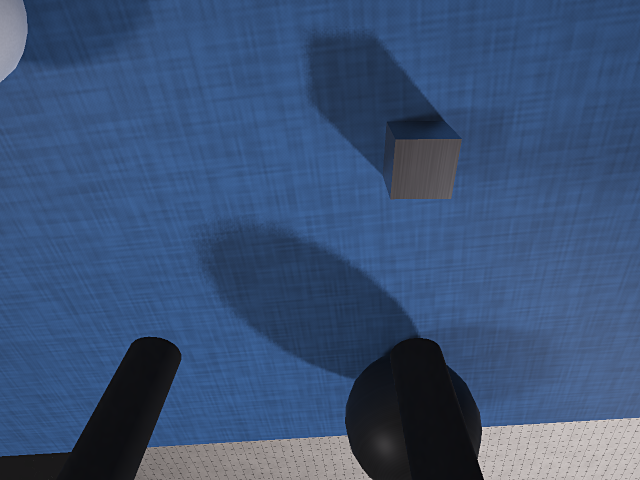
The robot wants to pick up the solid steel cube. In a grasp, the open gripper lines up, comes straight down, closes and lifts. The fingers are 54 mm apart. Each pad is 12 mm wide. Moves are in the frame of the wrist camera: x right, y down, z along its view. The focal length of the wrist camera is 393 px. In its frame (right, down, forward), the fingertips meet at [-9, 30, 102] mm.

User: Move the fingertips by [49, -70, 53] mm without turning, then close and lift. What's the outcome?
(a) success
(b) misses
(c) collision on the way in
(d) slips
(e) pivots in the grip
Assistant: a

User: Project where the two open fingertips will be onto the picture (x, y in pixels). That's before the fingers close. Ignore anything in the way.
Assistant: [351, 136] and [489, 136]

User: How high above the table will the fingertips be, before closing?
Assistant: 11 mm

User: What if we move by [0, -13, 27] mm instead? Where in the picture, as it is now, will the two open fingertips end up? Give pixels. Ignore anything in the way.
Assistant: [210, 289] and [375, 290]

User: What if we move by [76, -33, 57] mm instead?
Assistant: [419, 231] and [554, 231]

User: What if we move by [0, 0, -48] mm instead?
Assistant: [56, 455] and [453, 458]

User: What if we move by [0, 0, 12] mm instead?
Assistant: [195, 341] and [382, 342]
